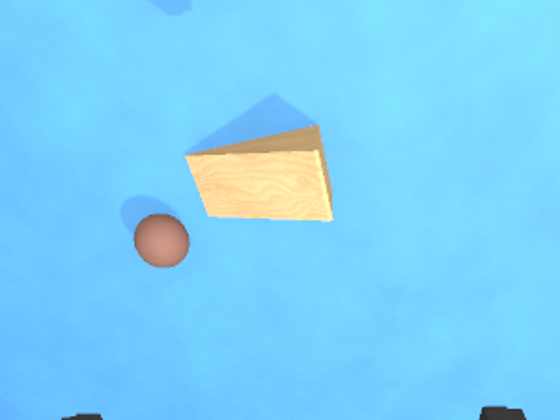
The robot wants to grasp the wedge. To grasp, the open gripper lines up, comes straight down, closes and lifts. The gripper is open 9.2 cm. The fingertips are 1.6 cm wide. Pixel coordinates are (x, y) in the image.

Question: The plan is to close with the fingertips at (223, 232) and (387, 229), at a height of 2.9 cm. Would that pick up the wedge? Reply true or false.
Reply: false
